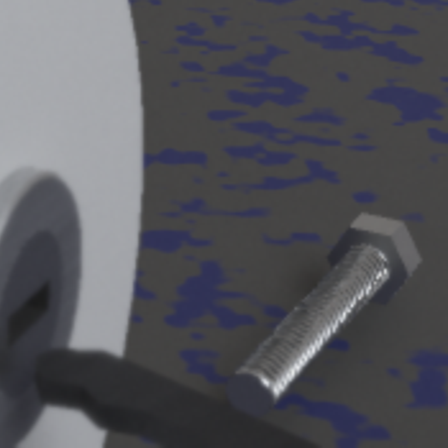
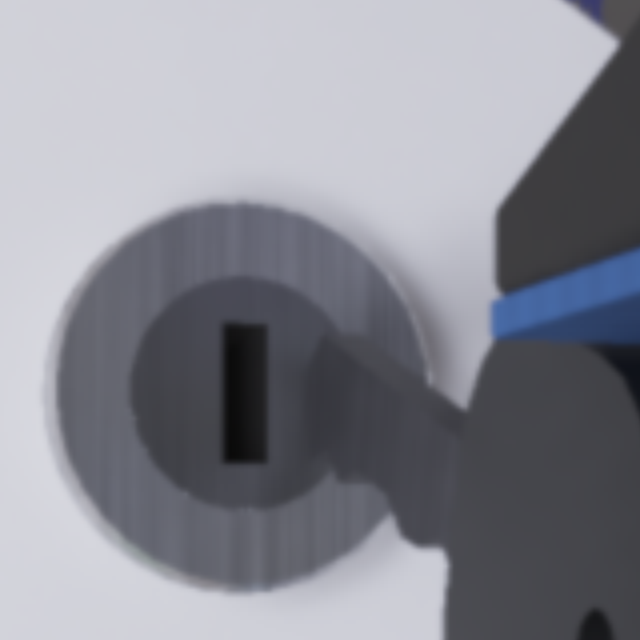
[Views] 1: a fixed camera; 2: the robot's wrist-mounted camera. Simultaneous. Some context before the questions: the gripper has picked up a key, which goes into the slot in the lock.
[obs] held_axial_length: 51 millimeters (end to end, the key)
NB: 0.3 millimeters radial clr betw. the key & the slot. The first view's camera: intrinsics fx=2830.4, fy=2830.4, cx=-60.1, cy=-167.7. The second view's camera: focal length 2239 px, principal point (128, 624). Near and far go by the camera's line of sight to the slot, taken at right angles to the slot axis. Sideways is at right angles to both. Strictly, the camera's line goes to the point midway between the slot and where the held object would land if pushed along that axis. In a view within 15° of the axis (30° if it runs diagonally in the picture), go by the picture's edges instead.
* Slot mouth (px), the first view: (28, 313)
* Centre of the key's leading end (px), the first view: (45, 364)
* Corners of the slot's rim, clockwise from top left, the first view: (7, 317), (49, 278), (48, 309), (6, 349)
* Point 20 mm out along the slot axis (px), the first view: (265, 367)
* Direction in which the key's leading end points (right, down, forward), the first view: [-0.70, -0.21, 0.68]
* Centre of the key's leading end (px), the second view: (322, 388)
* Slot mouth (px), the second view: (245, 393)
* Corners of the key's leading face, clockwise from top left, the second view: (305, 368), (342, 369), (339, 408), (302, 407)
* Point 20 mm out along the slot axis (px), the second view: (340, 346)
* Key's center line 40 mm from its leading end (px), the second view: (571, 605)
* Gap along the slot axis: 1.5 mm
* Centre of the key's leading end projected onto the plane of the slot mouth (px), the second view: (315, 391)
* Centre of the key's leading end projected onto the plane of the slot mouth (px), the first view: (27, 360)
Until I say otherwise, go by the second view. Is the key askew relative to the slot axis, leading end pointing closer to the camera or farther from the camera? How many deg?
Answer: Farther, 9°
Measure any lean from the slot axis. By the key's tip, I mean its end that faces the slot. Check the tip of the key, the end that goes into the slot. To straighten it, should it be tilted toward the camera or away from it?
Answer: Toward the camera
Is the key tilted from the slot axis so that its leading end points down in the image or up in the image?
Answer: Up
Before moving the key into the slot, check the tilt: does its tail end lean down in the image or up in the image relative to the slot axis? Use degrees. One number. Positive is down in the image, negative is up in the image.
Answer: 18
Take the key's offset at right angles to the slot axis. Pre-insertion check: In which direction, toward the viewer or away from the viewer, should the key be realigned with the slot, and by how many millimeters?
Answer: Toward the viewer, 3.9 mm
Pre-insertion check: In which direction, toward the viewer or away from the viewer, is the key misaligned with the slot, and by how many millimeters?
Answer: Away from the viewer, 3.9 mm
